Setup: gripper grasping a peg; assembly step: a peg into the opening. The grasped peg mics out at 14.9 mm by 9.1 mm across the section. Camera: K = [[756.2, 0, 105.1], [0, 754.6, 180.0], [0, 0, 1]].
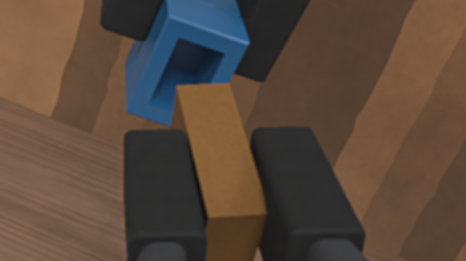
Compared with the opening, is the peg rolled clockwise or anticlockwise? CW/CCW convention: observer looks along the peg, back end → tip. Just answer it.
anticlockwise
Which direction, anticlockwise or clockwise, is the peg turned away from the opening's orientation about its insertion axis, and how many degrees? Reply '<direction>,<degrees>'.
anticlockwise,18
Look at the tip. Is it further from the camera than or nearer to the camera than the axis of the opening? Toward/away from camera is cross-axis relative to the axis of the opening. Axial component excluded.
nearer
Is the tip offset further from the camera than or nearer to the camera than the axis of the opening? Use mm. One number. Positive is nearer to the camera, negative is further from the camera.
1.2
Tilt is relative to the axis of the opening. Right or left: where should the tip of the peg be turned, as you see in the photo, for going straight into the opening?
right
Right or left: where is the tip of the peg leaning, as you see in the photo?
left
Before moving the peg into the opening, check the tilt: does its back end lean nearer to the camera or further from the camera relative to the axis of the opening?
further
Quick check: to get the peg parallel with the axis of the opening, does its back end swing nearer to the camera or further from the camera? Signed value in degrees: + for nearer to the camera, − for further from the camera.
17
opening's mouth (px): [185, 79]
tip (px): [197, 115]
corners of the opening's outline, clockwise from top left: [178, 37], [225, 53], [192, 119], [148, 104]
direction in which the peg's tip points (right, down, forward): [-0.11, -0.77, 0.63]
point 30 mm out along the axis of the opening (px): [199, 166]
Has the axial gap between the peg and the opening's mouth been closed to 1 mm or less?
no
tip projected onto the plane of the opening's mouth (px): [190, 73]
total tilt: 17 deg
